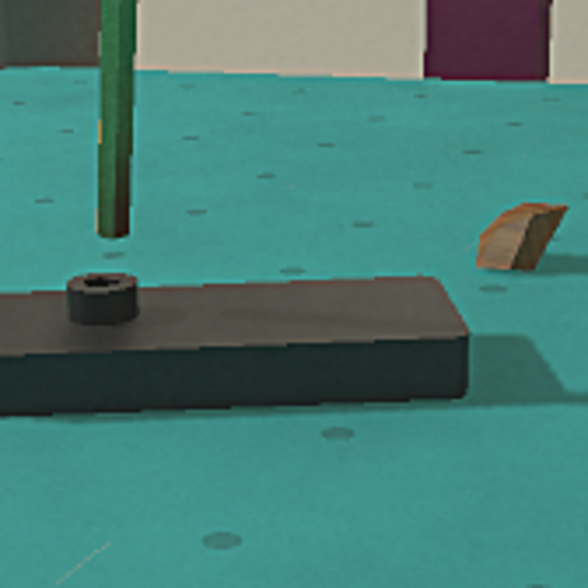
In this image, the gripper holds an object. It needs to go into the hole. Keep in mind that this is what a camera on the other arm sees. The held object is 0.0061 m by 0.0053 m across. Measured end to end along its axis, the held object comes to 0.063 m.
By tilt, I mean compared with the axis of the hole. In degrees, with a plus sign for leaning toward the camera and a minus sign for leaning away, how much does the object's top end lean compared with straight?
+17°
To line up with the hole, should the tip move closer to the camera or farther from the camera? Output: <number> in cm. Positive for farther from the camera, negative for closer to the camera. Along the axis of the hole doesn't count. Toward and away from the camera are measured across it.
-0.29
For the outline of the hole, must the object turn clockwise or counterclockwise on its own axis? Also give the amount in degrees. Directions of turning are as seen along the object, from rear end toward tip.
Can't tell exactly from this view: somewhere between 32° clockwise and 12° counterclockwise. A closer look or another angle would help.
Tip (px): (112, 232)
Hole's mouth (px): (101, 281)
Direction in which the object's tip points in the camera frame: [-0.04, 0.78, 0.63]
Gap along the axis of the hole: 0.75 cm
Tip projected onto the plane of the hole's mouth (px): (115, 276)
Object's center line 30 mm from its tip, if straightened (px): (103, 46)
